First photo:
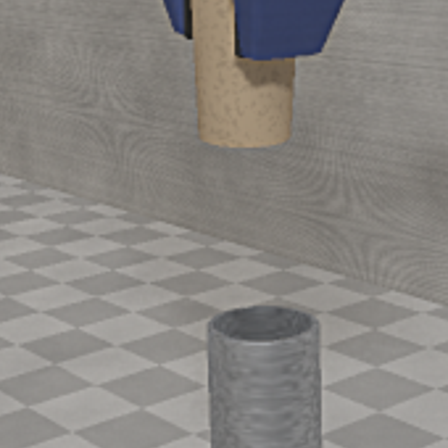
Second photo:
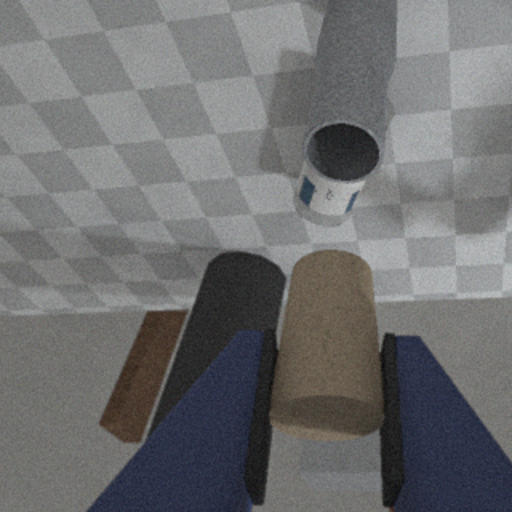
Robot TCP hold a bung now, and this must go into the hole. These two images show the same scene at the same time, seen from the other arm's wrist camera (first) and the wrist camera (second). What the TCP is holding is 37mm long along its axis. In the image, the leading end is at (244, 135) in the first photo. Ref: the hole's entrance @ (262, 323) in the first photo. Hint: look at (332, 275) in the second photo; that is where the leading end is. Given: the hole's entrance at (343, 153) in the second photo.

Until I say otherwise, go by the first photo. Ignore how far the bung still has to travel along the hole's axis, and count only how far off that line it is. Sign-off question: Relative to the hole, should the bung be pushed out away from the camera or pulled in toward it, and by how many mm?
Out away from the camera, 2.7 mm

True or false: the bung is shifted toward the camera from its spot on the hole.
True

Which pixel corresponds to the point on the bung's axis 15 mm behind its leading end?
(244, 70)

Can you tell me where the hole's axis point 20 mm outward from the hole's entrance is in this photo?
(260, 241)

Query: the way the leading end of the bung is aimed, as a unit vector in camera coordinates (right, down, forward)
[0.01, 0.96, 0.27]

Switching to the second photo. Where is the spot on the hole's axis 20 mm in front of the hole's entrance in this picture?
(337, 196)

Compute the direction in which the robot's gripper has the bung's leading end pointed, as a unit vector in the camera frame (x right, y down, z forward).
[0.00, -0.71, 0.70]

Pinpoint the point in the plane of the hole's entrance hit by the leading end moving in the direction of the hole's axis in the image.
(346, 162)

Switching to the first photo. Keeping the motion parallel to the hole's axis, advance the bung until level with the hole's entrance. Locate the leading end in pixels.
(250, 327)

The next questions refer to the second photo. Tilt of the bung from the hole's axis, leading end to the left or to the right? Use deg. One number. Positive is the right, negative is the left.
-4

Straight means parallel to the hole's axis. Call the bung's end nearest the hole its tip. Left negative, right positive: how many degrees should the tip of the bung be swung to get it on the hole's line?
4°
